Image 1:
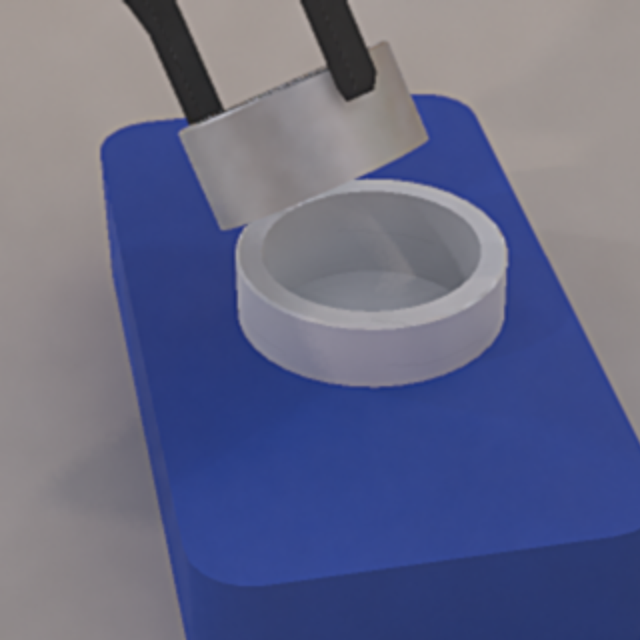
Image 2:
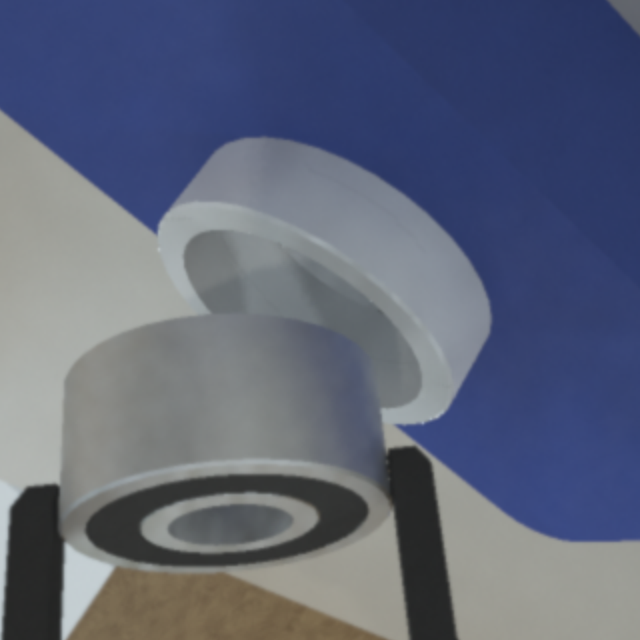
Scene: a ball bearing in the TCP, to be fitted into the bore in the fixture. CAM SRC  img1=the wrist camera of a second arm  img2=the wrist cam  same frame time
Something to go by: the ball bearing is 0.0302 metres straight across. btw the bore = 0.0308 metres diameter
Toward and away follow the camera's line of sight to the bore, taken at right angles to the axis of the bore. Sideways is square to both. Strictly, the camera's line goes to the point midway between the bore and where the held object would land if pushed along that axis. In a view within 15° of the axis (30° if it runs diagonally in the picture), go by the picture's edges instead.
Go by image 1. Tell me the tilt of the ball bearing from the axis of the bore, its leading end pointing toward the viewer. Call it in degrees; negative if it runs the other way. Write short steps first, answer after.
If it were straight, the ball bearing would be seen about 59° from end-on
It's seen about 86° from end-on
Its tail end leans 86 - 59 = 27° away from the viewer, so its leading end points toward the viewer
Final answer: 27

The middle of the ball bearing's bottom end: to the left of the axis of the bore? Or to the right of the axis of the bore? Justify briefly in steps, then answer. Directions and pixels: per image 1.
Leading end at (324, 183), bore at (371, 248)
Gap along the axis ≈ 14.0 mm
Pushed straight in, it lands at (325, 272)
Its miss has a component of 45.7 px to the left
Scale that way ≈ 7.19 px/mm
Offset = 45.7 / 7.19 = 6.4 mm
Final answer: Left

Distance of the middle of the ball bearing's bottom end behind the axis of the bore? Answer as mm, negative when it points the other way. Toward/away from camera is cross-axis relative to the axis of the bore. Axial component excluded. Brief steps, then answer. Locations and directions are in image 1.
Image 1: leading end at (324, 183), bore at (371, 248)
Image 2: leading end at (225, 391), bore at (300, 326)
Let g be the gap along the axis, d the offset away from image 1's camera, and s the offset to the right in image 1
s ≈ -6.4 mm
In image 1 it looks 8.6 mm out along the axis: 0.84 g + 0.54 d + 0.01 s = 8.6
In image 2 it looks -2.6 mm across the axis (right is positive): 0.91 d - 0.42 s = -2.6
Solving: g = 14.0 mm, d = -5.8 mm
Final answer: -5.8

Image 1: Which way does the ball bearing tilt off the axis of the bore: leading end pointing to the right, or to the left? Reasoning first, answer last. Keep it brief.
Leading end at (324, 183)
10 mm back along its center line: (294, 113)
If it were straight, that would be at (323, 116)
The difference has a component of 29.7 px to the left
At about 7.63 px/mm, that's 29.7 / 7.63 = 3.9 mm
Its tail end leans asin(3.9 / 10) = 23° that way, so its leading end points to the right
Final answer: Right
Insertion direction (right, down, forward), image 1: [0.00, 0.75, 0.66]
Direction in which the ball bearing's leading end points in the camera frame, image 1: [0.40, 0.89, 0.24]
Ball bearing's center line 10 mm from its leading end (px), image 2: (229, 486)
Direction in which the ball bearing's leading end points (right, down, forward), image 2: [-0.13, -0.88, 0.46]
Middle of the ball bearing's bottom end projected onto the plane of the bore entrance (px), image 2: (297, 286)
